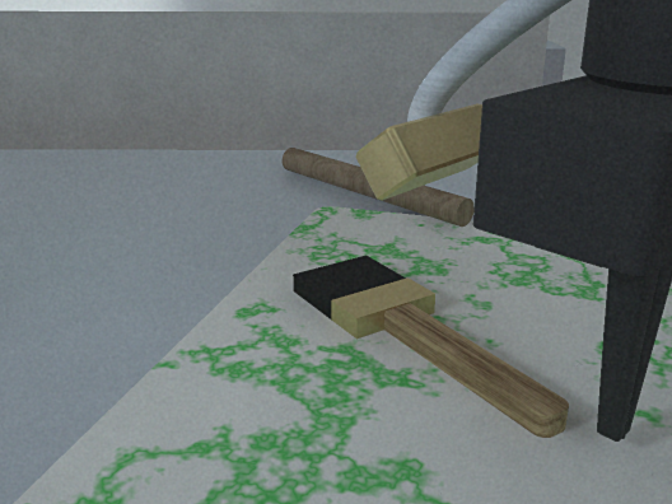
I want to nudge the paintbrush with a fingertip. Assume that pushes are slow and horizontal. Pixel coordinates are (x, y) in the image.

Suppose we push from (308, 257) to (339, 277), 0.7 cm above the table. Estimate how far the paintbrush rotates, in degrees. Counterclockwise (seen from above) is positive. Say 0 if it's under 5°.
0
